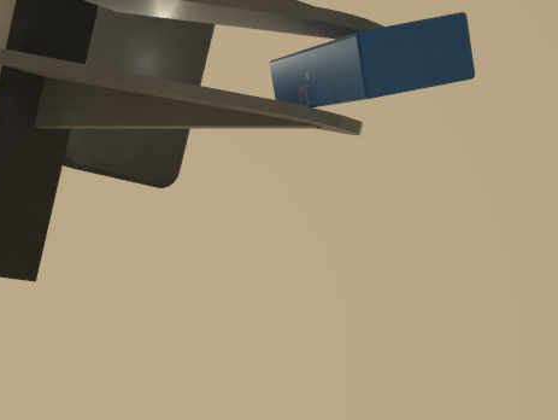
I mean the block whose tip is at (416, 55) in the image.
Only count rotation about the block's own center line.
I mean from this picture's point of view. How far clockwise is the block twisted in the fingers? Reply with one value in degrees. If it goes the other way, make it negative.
-24
